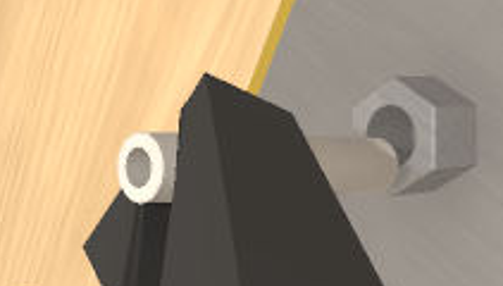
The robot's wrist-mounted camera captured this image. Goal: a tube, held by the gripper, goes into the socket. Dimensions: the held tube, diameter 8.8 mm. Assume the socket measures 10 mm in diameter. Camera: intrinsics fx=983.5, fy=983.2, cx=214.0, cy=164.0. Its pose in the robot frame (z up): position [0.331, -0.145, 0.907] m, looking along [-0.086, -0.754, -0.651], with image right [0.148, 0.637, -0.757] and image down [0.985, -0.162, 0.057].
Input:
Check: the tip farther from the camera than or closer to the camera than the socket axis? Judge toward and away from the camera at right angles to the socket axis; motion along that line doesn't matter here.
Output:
farther
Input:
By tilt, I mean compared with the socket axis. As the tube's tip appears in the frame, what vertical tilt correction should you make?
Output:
Tip tilted up
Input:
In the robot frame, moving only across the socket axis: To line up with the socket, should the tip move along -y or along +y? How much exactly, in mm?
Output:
+y, 1.7 mm
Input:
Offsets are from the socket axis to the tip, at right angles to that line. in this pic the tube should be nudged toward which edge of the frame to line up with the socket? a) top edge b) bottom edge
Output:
a
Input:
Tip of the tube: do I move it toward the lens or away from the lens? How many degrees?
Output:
Toward the lens, 3°
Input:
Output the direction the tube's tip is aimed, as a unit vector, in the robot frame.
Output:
[0.04, -0.06, -1.00]
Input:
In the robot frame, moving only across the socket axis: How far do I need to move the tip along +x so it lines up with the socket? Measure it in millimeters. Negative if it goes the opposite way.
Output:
-4.2
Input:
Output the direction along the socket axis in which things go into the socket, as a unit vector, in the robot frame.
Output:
[0.00, 0.00, -1.00]
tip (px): [374, 166]
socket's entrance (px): [390, 136]
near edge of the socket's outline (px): [415, 134]
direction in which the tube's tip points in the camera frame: [0.72, 0.00, 0.69]
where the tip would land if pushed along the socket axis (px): [386, 164]
